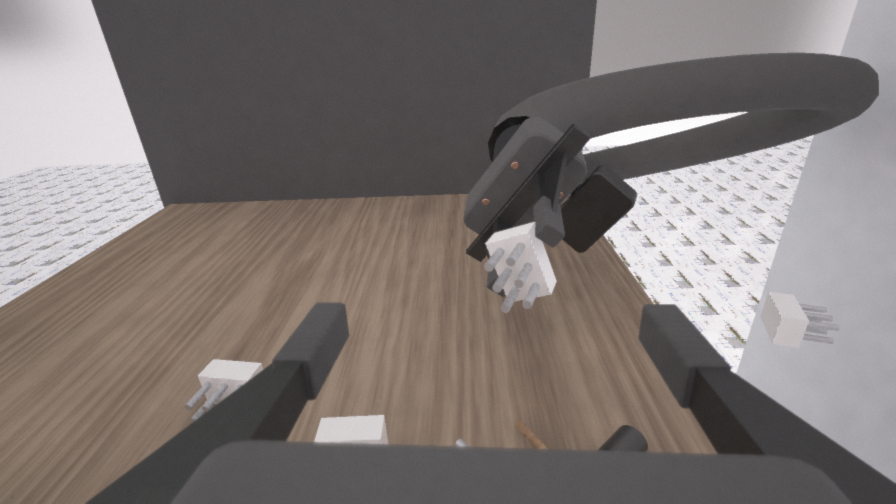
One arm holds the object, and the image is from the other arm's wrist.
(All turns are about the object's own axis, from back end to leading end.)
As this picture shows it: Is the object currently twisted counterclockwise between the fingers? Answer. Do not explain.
no

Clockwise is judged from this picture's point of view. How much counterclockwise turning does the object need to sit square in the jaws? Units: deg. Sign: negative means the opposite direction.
30.8

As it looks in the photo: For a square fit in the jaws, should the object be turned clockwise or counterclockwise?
counterclockwise

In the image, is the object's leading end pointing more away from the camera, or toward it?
toward

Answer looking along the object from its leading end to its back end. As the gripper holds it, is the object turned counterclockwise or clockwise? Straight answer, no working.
clockwise
